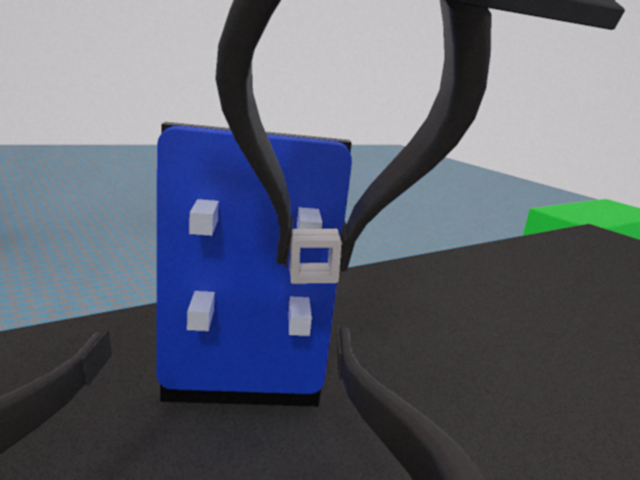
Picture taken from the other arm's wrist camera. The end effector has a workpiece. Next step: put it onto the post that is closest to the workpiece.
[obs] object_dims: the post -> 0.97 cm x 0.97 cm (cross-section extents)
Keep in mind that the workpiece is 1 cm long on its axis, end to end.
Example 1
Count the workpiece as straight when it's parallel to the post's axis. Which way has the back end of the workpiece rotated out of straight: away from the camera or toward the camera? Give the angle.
Away from the camera, 7°
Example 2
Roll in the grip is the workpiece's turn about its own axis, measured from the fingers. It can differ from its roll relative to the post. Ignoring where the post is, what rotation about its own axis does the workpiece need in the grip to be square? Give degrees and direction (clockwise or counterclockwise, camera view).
6° clockwise
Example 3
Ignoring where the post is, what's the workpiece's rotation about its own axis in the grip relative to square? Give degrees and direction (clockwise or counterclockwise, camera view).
6° counterclockwise
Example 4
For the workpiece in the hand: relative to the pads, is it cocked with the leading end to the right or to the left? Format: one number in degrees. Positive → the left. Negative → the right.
4
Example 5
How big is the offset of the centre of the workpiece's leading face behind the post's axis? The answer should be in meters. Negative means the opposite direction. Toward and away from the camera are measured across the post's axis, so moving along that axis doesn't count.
-0.0002
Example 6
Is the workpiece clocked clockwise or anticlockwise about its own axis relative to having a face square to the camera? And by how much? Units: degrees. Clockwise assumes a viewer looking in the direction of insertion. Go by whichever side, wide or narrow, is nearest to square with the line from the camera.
13 degrees clockwise
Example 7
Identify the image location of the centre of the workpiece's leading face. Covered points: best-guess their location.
x=313, y=249
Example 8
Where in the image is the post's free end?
x=310, y=232
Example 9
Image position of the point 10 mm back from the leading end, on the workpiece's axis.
x=315, y=261
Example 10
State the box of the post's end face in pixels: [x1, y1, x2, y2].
[298, 220, 322, 243]
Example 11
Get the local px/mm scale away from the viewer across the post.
2.1
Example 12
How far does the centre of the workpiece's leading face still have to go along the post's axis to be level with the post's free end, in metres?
0.0216 m
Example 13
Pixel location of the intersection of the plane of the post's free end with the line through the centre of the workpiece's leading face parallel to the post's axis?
x=310, y=231
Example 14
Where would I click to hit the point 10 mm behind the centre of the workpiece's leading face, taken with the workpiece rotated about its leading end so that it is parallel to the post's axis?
x=314, y=258
